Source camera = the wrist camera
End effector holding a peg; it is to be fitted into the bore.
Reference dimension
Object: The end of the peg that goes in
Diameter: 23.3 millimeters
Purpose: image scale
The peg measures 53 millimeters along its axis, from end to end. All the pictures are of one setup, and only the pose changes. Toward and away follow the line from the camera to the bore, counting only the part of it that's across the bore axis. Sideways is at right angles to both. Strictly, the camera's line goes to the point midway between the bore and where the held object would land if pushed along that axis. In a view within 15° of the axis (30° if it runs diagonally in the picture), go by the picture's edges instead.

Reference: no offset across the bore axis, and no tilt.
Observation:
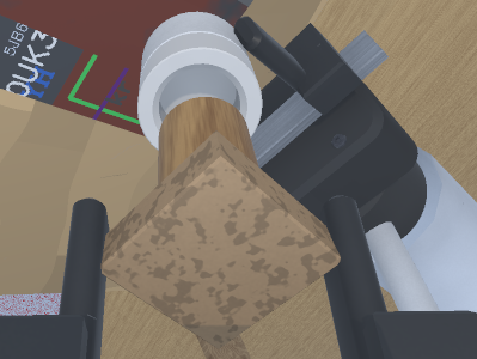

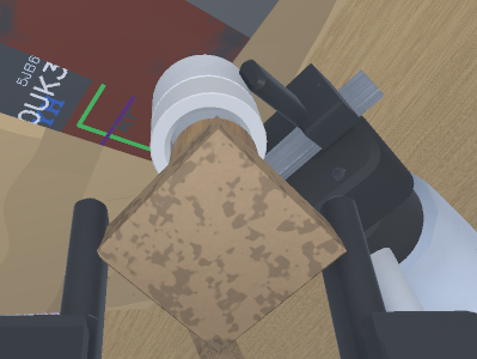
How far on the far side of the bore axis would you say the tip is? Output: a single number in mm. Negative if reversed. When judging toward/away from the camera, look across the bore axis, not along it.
-7.1
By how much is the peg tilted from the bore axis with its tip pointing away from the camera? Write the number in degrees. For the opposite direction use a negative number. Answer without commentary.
+9
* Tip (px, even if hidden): x=213, y=159

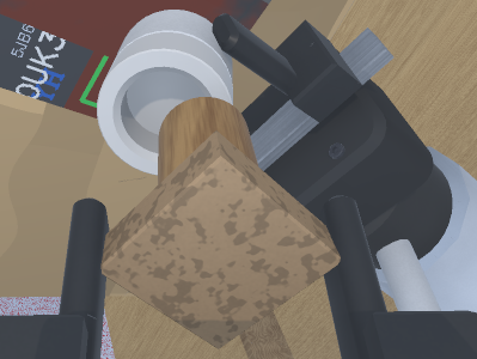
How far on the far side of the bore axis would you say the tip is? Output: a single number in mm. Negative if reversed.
+3.0
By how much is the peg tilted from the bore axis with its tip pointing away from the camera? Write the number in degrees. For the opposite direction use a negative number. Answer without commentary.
+1
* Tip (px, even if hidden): x=203, y=135

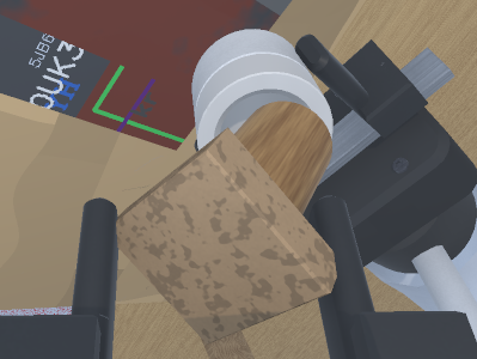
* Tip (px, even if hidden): x=288, y=141

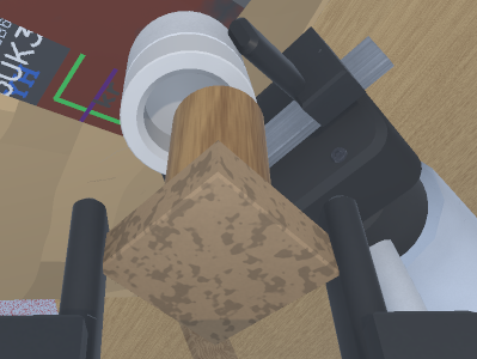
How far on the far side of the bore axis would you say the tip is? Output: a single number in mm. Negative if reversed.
+1.5
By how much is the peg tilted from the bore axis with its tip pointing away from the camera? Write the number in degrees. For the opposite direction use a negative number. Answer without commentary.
-5
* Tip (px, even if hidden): x=218, y=123

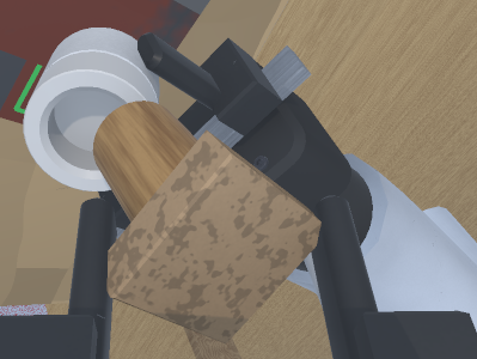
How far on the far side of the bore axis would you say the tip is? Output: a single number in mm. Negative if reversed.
-3.1
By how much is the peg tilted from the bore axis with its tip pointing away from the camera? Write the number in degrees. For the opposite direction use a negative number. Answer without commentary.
+5
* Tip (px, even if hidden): x=134, y=141

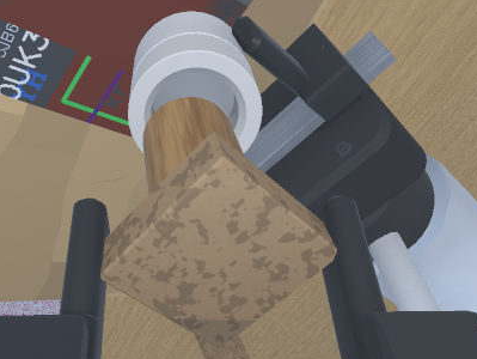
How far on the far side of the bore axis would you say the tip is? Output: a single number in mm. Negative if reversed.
+2.8
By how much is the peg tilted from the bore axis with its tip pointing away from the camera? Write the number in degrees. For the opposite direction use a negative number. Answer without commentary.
-1
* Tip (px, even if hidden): x=186, y=136
